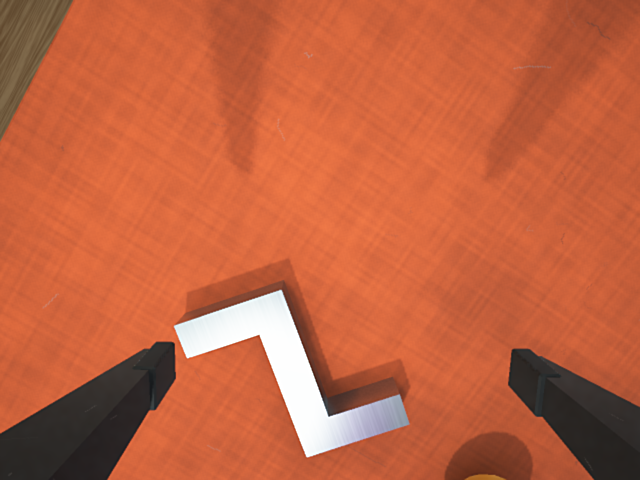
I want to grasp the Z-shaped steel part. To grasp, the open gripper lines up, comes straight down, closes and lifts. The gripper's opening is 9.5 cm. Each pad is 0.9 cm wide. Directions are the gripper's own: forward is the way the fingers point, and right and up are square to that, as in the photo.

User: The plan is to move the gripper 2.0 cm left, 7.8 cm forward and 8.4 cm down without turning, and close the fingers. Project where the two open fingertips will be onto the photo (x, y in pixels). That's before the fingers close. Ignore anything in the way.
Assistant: [188, 452] and [383, 455]

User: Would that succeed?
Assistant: No

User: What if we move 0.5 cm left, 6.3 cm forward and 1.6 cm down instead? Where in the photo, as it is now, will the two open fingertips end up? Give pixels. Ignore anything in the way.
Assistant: [210, 331] and [431, 335]

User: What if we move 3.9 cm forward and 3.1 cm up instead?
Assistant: [207, 232] and [470, 239]
